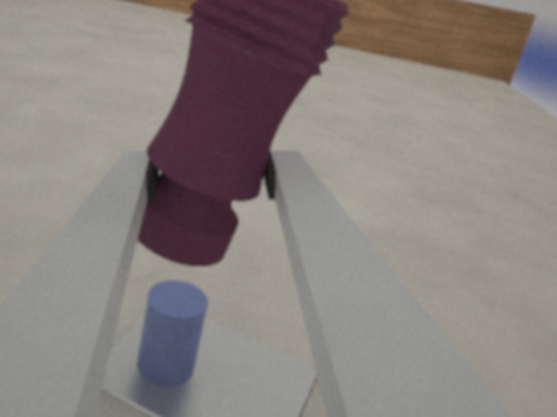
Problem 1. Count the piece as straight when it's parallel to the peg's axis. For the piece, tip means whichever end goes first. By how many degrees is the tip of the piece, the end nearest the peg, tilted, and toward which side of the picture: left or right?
11° to the left
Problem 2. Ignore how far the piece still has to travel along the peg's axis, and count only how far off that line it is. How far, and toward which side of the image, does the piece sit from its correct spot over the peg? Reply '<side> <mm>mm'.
left 4mm
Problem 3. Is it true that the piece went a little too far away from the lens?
No
